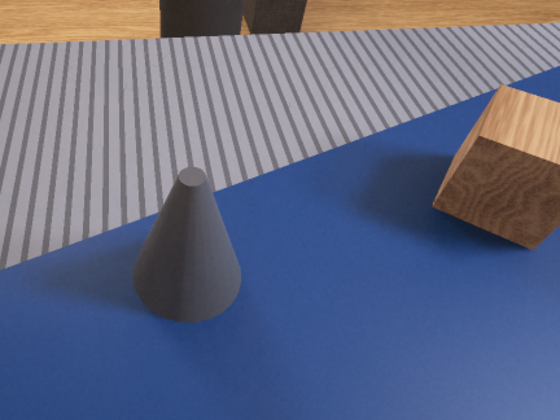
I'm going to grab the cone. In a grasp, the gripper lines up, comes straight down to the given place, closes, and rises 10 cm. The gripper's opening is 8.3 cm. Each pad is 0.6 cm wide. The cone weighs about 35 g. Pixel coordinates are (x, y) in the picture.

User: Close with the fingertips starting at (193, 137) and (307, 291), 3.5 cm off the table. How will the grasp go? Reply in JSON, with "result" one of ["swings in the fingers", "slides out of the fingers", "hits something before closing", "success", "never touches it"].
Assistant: {"result": "never touches it"}
